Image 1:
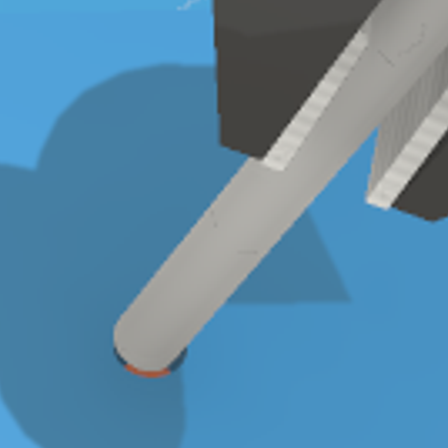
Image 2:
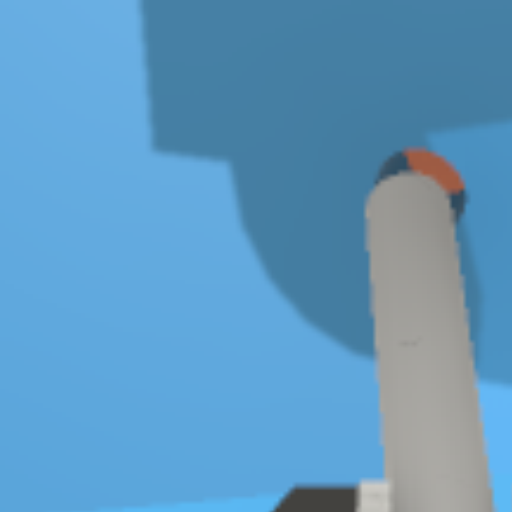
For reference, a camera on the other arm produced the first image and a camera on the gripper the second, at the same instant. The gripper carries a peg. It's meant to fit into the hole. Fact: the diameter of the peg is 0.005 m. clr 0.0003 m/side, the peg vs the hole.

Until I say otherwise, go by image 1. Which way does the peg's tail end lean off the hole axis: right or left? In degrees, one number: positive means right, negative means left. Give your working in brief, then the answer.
Tip at (142, 344)
30 mm back along its center line: (314, 138)
If it were straight, that would be at (173, 84)
The difference has a component of 147.2 px right
At about 15.54 px/mm, that's 147.2 / 15.54 = 9.5 mm
Its tail end leans asin(9.5 / 30) = 18° that way, so its tip points left
=> 18

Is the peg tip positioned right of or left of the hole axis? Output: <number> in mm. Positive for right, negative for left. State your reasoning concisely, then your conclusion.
Tip at (142, 344), hole at (150, 345)
Gap along the axis ≈ 0.7 mm
Pushed straight in, it lands at (141, 350)
Its miss has a component of 8.2 px left
Scale that way ≈ 13.44 px/mm
Offset = 8.2 / 13.44 = 0.6 mm
=> -0.6

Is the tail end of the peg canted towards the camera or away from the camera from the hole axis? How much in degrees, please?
Towards, 4°
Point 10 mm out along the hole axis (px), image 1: (160, 267)
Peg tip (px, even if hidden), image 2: (407, 206)
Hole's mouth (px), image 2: (420, 193)
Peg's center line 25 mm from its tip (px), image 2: (433, 444)
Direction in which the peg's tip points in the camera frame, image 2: [-0.07, -0.60, 0.79]
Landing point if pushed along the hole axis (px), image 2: (411, 200)
